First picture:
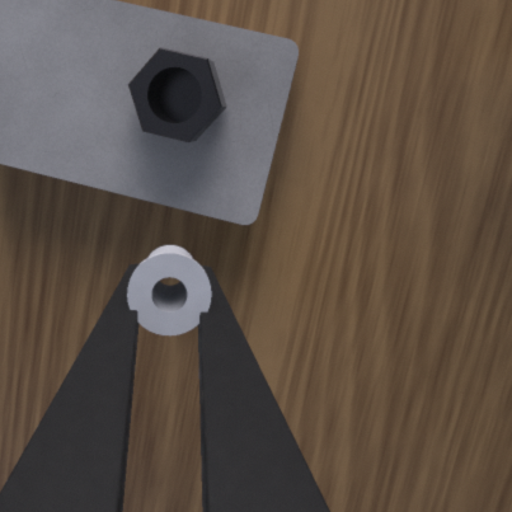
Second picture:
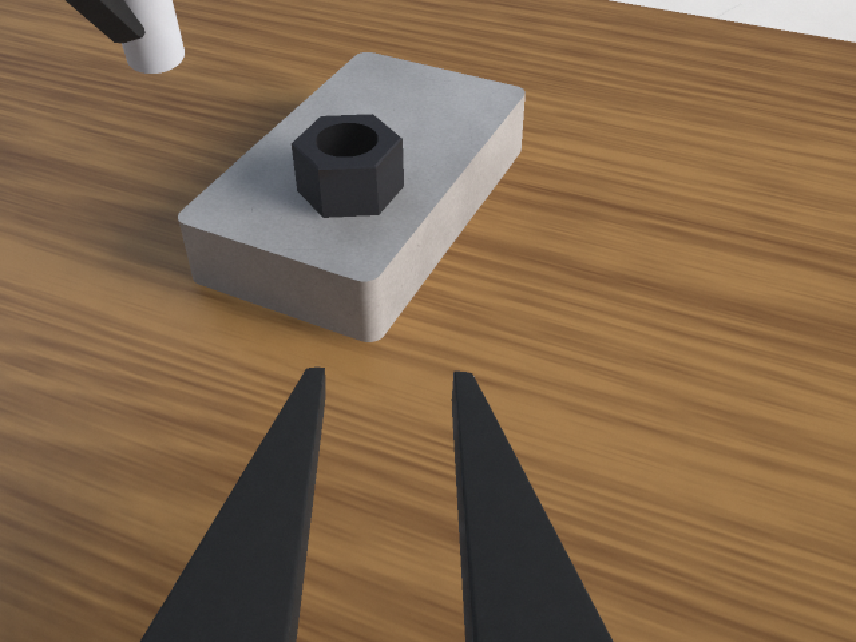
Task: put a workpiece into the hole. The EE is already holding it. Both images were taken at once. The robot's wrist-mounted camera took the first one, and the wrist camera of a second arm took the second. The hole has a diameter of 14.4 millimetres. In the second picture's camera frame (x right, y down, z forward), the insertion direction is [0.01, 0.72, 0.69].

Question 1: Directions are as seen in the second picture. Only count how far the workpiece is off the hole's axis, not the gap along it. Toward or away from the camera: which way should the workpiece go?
Toward the camera

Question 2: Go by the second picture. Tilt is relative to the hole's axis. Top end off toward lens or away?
toward

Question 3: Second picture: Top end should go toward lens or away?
away
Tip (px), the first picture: (170,270)
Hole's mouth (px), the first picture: (174,95)
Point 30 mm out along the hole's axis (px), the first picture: (150,91)
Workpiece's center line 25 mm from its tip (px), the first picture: (169,292)
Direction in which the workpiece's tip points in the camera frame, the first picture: [-0.04, -0.12, 0.99]
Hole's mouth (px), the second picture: (346,139)
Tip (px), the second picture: (155,55)
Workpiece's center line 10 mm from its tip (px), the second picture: (145,17)
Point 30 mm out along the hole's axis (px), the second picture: (336,15)
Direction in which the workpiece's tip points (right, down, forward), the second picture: [-0.01, 0.58, 0.81]
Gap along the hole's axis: 17.3 mm
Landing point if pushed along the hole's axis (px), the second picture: (171,122)
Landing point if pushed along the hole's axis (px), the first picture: (181,255)

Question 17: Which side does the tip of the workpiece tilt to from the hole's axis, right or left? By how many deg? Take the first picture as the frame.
Left, 10.0 degrees
